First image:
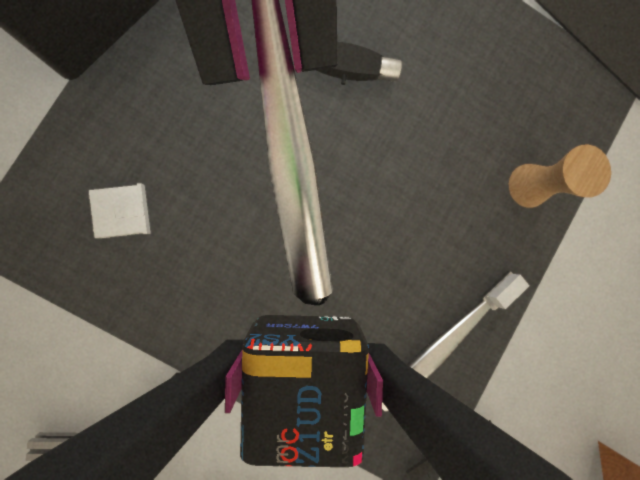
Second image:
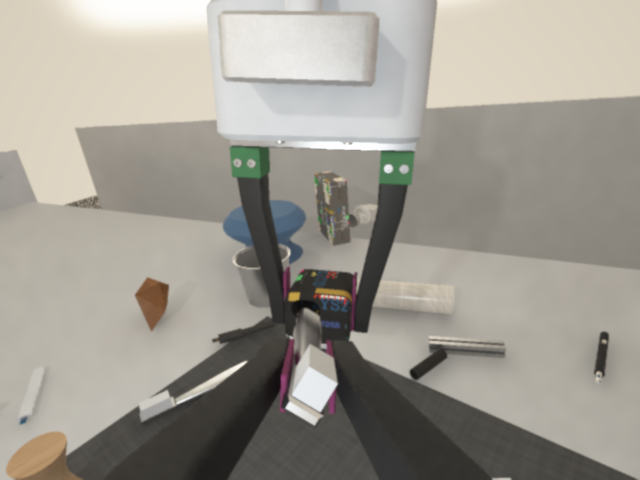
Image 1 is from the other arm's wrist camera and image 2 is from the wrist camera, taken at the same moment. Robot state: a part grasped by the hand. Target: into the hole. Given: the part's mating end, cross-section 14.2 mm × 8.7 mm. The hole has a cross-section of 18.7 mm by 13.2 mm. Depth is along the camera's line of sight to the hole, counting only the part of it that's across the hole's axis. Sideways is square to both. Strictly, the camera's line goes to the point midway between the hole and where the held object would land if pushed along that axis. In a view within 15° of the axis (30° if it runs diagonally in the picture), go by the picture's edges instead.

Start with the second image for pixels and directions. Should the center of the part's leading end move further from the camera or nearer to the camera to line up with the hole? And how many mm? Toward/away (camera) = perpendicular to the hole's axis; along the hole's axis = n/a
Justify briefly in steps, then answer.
The second image: leading end at (309, 316), hole at (305, 309)
The first image: leading end at (314, 300), hole at (326, 334)
Let g be the gap along the axis, d the offset away from the second image's camera, and s the offset to the right in the second image
s ≈ 3.7 mm
In the second image it looks 2.9 mm out along the axis: 0.52 g + 0.85 d - 0.01 s = 2.9
In the first image it looks 10.9 mm out along the axis: 0.95 g + 0.3 d + 0.09 s = 10.9
Solving: g = 12.4 mm, d = -4.2 mm
Answer: 4.2 mm further

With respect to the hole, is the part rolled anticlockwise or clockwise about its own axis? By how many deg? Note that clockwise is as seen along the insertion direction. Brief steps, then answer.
Across its leading end, its midline runs from (302, 313) to (315, 320)
Matched to the hole, that would run from (301, 316) to (316, 317)
So it's rolled about 29° clockwise
Answer: 29 degrees clockwise

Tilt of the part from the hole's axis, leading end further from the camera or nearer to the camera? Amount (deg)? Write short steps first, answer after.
Leading end at (309, 316)
50 mm back along its center line: (307, 341)
If it were straight, that would be at (286, 371)
The difference has a component of 31.6 px nearer to the camera
At about 1.81 px/mm, that's 31.6 / 1.81 = 17.5 mm
Its back end leans asin(17.5 / 50) = 20° that way, so its leading end points further from the camera
Answer: 20 degrees further

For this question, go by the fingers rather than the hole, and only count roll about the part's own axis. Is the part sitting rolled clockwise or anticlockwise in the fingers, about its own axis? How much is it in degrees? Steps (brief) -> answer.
Across its leading end, its midline runs from (302, 313) to (315, 320)
Square in the fingers, that would run from (301, 316) to (316, 317)
So it's rolled about 29° clockwise
Answer: 29 degrees clockwise

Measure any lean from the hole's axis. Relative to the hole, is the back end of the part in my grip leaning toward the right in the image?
Yes
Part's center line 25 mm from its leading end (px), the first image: (302, 231)
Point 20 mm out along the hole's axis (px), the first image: (329, 277)
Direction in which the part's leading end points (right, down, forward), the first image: [0.13, 0.92, 0.37]
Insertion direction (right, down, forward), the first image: [-0.04, 1.00, 0.07]
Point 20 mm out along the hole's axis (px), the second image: (298, 326)
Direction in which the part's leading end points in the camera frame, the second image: [-0.01, -0.01, 1.00]
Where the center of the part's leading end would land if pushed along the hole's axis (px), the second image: (313, 306)
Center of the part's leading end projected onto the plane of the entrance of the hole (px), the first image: (312, 336)
